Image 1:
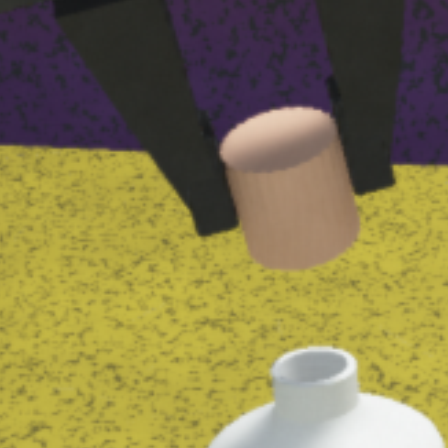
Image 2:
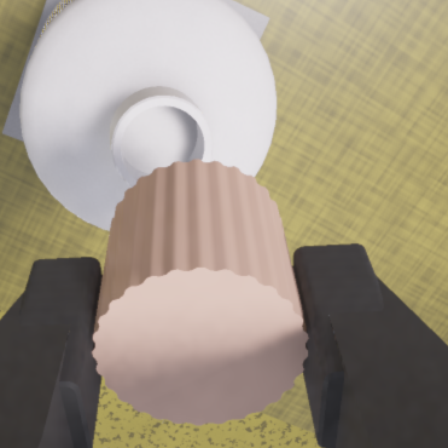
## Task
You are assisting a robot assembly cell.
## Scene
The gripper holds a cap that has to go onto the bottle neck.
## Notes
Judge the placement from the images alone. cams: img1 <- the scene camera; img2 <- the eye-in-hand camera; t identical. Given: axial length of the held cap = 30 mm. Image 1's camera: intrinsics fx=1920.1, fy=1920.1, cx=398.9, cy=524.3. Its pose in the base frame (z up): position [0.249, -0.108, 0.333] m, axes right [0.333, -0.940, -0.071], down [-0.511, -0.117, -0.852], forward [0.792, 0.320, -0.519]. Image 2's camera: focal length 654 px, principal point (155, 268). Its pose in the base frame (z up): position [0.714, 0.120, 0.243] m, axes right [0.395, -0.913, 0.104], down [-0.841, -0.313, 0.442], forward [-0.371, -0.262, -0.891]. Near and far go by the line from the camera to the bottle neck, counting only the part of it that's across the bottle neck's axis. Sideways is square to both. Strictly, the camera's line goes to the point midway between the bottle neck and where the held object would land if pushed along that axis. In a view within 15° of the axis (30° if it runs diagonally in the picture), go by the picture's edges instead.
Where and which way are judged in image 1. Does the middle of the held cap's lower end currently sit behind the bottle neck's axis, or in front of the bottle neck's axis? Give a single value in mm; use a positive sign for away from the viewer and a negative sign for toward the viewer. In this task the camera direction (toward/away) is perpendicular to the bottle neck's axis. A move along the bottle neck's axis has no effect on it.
-5

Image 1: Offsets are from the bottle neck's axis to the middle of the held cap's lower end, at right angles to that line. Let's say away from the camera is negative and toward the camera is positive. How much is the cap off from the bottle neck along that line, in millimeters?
+5 mm

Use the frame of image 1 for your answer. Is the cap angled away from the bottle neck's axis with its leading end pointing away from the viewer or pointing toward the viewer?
Away

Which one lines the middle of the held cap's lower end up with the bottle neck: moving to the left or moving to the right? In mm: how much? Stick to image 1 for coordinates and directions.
Left, 1 mm

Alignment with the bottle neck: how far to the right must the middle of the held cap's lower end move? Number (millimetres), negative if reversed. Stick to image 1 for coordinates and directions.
-1

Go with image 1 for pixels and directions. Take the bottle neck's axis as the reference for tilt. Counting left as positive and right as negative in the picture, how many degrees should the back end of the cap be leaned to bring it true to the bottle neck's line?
-8°

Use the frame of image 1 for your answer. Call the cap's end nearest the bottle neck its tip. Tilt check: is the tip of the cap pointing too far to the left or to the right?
right
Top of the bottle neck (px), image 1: (313, 365)
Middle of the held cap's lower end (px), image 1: (304, 236)
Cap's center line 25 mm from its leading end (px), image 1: (282, 155)
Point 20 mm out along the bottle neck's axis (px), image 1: (306, 299)
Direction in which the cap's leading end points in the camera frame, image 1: [0.19, 0.73, 0.66]
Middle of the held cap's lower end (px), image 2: (195, 236)
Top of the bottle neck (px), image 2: (162, 148)
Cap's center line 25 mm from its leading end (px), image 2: (198, 331)
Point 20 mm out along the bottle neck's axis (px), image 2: (174, 176)
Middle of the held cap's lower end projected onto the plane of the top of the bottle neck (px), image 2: (168, 167)
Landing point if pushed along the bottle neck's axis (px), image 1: (318, 372)
